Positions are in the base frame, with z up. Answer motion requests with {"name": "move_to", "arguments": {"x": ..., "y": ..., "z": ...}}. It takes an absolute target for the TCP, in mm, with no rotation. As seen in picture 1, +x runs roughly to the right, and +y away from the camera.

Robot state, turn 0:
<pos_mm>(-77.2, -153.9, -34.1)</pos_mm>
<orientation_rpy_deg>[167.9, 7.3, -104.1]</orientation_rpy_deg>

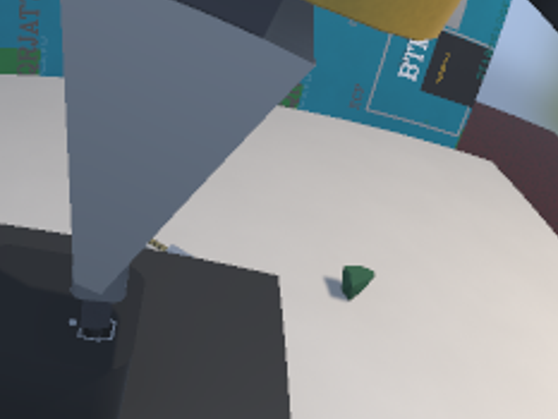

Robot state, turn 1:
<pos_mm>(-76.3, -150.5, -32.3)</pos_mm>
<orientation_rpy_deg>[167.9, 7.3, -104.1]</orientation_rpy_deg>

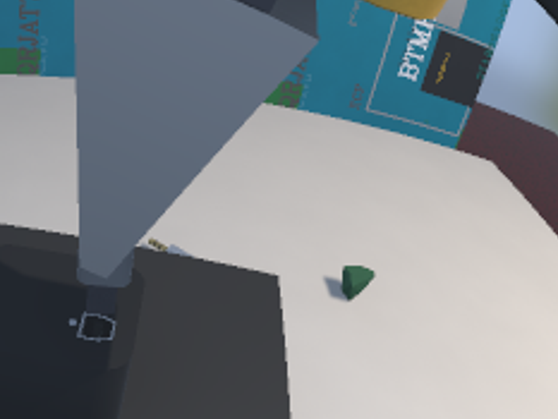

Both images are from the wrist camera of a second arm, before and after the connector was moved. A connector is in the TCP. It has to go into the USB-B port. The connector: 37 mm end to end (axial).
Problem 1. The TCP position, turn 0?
(-77.2, -153.9, -34.1)
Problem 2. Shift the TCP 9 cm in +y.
{"name": "move_to", "arguments": {"x": -76.3, "y": -60.5, "z": -32.3}}
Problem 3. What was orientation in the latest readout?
[167.9, 7.3, -104.1]
